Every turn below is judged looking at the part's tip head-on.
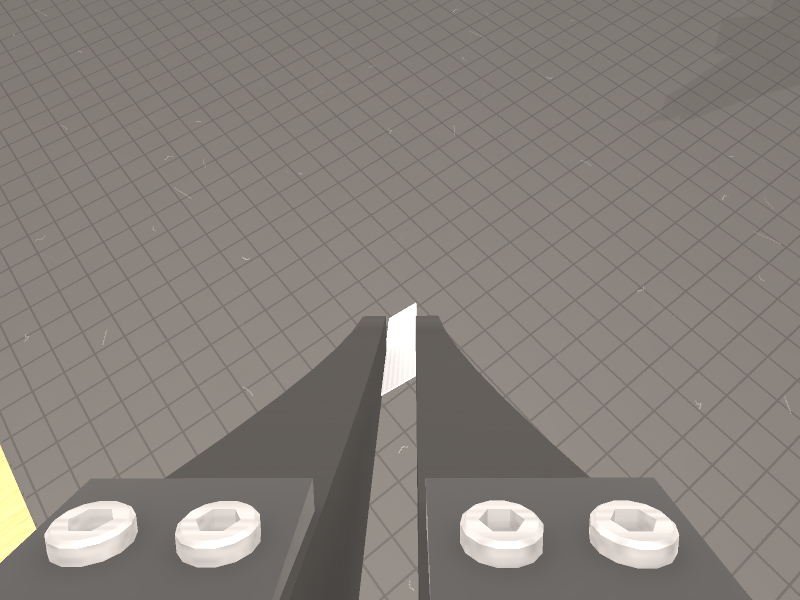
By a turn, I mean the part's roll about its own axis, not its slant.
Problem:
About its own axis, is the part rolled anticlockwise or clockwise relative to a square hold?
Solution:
Clockwise
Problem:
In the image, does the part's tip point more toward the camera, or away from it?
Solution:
Away
